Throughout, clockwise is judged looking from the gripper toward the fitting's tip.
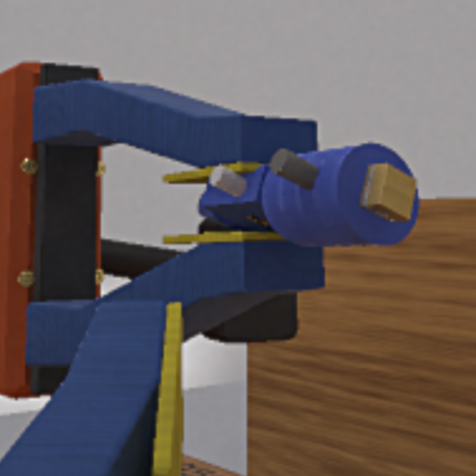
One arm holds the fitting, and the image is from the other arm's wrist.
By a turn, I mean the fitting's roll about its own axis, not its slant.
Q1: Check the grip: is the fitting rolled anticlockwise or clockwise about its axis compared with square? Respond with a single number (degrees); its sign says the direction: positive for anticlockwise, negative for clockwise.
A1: 21
